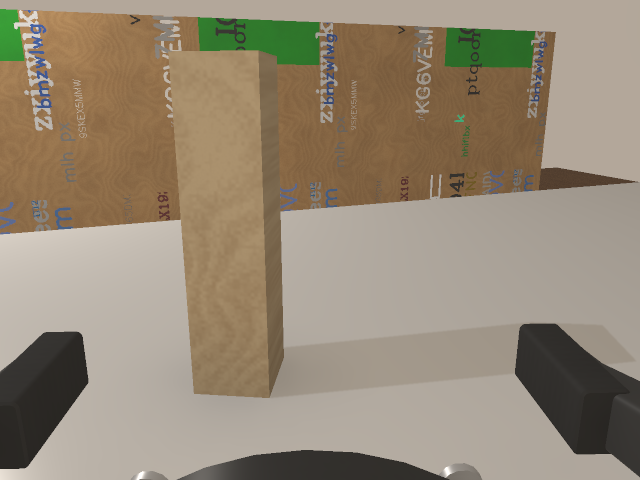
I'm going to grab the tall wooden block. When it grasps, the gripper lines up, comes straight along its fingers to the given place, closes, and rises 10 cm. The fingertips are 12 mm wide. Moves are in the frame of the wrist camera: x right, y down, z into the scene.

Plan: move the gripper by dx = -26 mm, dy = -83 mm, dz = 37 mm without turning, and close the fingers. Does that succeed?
Yes.

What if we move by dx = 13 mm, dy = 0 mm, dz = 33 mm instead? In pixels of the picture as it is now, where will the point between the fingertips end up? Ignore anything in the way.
[347, 331]

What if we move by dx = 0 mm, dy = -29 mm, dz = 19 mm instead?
[306, 237]

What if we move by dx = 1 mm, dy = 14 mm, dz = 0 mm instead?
[306, 410]

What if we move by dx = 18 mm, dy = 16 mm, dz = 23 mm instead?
[368, 392]
